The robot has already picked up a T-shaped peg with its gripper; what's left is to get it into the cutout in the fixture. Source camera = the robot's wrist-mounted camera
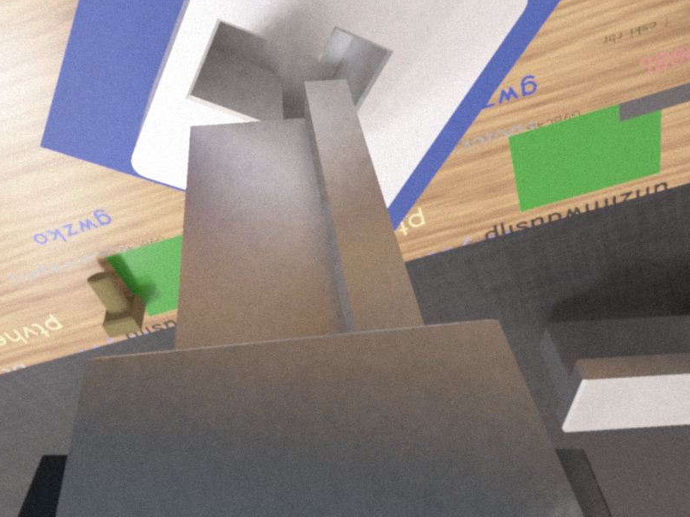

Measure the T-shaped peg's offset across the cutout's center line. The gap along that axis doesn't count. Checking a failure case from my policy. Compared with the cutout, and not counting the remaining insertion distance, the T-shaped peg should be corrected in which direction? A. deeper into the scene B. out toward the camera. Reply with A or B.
B

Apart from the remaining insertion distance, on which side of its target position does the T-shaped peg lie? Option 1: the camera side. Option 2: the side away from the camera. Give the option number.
2

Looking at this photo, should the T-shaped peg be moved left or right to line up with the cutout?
It should be moved right.

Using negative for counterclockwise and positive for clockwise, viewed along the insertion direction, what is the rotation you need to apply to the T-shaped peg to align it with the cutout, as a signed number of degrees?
+26°

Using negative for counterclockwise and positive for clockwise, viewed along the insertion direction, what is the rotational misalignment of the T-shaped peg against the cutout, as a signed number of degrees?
-26°

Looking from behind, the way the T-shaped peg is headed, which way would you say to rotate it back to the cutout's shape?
Clockwise.

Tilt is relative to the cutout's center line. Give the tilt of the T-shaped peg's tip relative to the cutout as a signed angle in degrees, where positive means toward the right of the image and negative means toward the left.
-3°
